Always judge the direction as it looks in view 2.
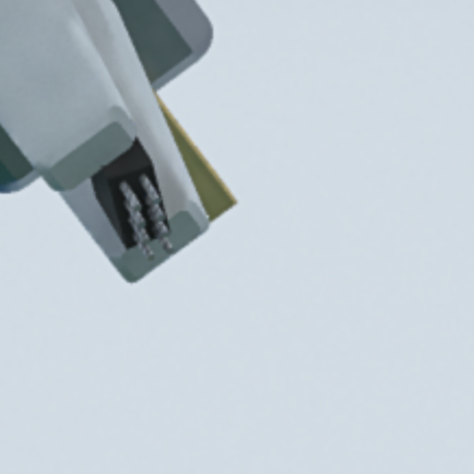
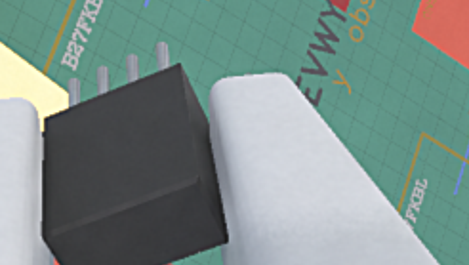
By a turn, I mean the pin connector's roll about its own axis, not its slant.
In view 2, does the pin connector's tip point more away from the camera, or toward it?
away

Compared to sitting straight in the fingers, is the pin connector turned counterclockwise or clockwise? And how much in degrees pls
counterclockwise, 20 degrees

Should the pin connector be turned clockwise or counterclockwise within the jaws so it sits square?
clockwise
